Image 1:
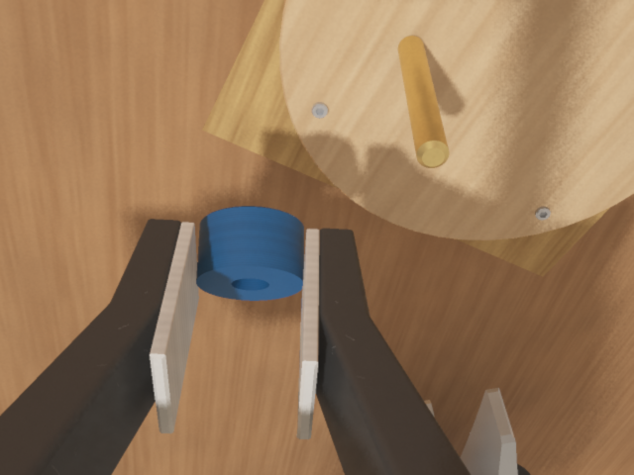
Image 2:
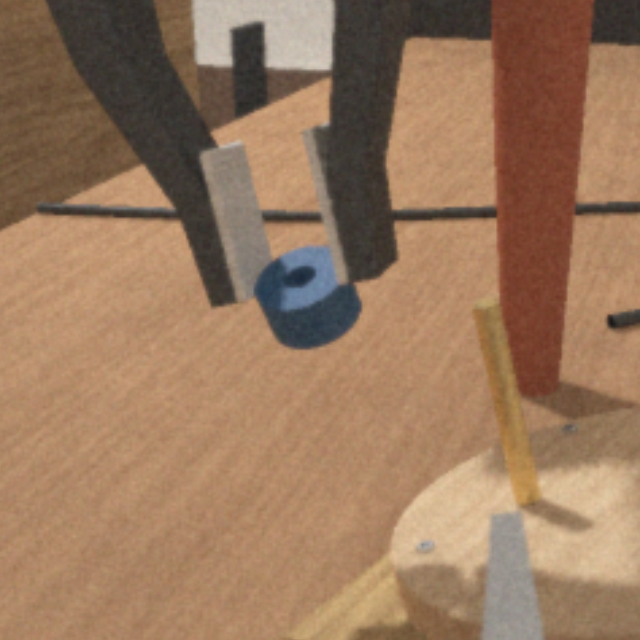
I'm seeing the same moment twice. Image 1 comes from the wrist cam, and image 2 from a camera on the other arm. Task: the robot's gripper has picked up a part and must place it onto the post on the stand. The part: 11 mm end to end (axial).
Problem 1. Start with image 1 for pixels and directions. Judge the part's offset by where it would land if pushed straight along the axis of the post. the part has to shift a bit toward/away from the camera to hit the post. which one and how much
toward, 10.4 mm
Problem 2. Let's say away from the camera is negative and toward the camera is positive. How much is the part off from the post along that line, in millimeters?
-10.4 mm
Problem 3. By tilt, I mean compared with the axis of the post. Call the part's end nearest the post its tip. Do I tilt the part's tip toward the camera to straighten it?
No.
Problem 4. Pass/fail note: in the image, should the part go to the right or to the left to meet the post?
To the right
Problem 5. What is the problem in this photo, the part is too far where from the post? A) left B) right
A
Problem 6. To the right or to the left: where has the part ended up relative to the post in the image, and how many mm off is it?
To the left, 33.7 mm
